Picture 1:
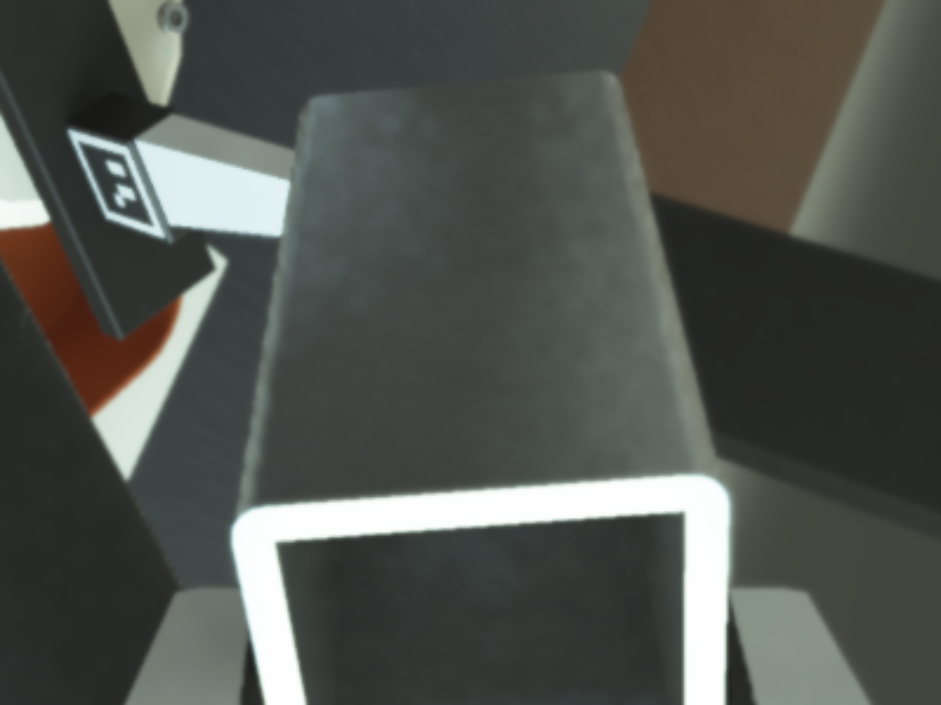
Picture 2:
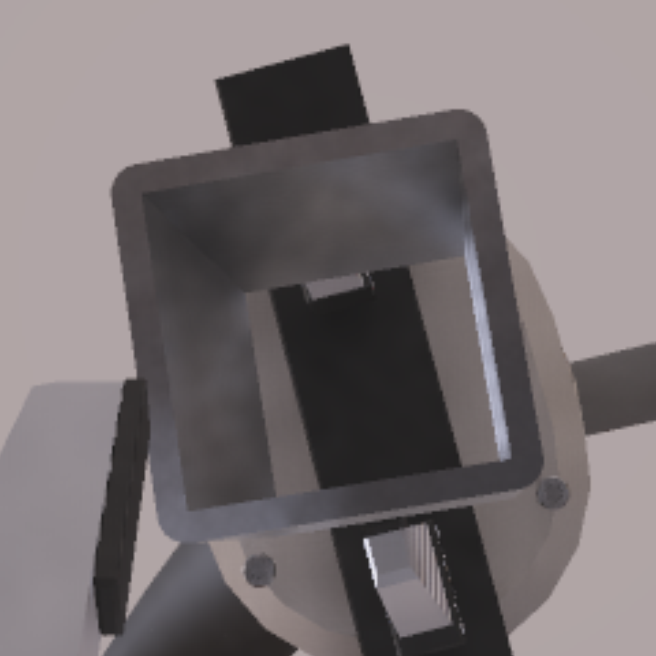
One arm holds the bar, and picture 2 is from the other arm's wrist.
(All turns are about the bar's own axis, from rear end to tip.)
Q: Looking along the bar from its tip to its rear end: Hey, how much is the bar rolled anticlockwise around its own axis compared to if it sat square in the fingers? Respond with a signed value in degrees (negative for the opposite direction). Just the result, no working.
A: -6
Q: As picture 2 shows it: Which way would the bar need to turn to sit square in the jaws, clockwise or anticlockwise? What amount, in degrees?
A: Anticlockwise, 6°
